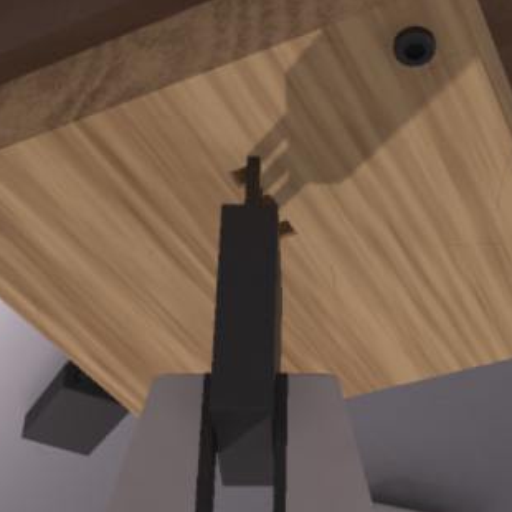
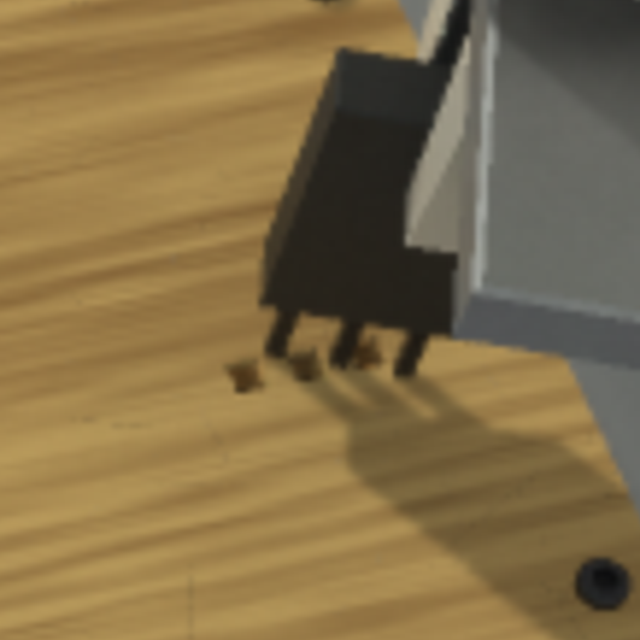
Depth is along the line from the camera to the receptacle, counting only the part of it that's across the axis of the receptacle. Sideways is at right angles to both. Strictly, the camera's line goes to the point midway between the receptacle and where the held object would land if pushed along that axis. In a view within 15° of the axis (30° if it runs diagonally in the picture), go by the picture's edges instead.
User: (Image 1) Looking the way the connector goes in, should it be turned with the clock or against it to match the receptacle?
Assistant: Against it
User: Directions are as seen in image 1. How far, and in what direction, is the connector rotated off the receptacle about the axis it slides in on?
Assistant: 24 degrees clockwise
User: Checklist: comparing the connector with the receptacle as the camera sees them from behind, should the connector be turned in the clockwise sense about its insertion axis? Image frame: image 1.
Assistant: No
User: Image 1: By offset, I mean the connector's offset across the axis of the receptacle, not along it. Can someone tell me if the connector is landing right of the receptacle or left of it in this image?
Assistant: It's landing left of it.
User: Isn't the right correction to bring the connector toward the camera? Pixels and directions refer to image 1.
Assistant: No
